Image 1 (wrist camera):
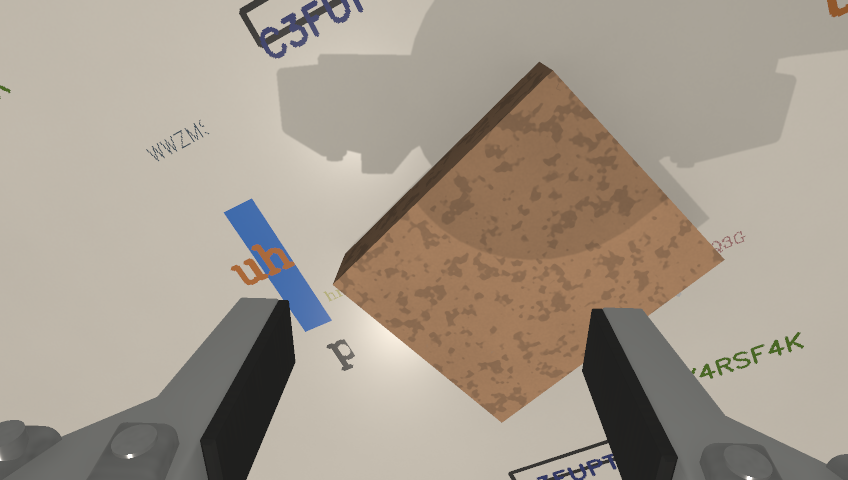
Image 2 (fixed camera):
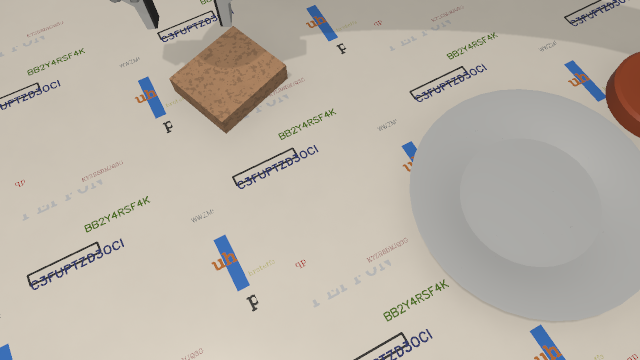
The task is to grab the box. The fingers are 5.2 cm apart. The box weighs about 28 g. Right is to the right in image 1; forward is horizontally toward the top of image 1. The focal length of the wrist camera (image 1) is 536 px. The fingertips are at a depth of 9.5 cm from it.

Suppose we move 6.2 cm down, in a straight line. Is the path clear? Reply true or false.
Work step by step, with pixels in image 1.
Path of the gripper's tip: (438, 335) to (441, 210)
Height above the table: 7.2 cm to 0.9 cm
After 5.2 cm, a finger hits the box at (543, 204).
Answer: false
